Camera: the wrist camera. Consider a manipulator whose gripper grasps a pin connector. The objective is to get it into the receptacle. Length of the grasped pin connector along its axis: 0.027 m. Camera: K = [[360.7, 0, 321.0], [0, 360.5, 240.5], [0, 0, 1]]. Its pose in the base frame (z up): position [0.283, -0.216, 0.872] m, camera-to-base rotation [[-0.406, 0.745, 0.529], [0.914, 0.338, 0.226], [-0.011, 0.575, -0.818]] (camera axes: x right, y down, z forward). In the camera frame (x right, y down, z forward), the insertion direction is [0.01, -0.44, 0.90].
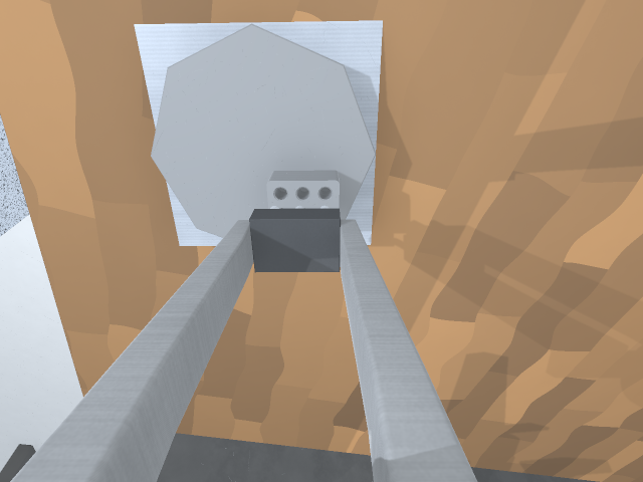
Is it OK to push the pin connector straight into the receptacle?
Yes. It's lined up and straight, so push it straight in.
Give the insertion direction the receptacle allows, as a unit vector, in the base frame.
[0.14, 0.07, -0.99]
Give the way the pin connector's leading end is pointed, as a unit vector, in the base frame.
[0.15, 0.07, -0.99]
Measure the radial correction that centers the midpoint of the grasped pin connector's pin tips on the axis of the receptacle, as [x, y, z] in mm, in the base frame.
[-0.3, 0.2, 0.0]
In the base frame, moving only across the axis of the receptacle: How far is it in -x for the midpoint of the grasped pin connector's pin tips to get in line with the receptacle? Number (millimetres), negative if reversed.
0.3
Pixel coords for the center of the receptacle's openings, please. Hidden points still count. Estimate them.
x=303, y=204
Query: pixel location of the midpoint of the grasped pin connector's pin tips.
x=300, y=221
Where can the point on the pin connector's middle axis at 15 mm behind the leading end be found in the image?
x=298, y=234
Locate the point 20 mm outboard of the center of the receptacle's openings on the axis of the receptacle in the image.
x=301, y=218
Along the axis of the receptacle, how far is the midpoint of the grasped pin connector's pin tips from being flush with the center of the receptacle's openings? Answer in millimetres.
23.6 mm
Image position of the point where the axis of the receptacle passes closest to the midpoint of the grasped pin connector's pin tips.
x=300, y=221
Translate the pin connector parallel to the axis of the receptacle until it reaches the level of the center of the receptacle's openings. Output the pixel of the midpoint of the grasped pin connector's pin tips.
x=303, y=204
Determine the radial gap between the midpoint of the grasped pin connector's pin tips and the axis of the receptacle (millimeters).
0.4
